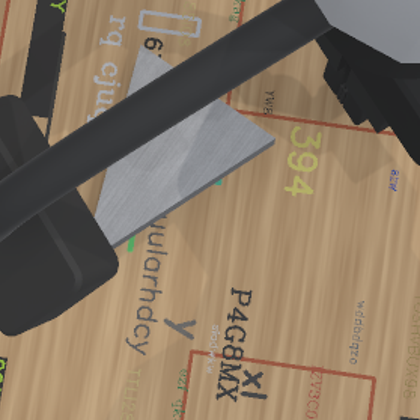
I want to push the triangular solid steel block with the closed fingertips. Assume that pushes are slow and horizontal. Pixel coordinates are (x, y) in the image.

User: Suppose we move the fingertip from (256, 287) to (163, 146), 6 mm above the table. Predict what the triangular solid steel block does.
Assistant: It slides along with almost no turn.

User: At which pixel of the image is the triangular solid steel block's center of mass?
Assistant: (166, 151)

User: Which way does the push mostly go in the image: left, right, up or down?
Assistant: up
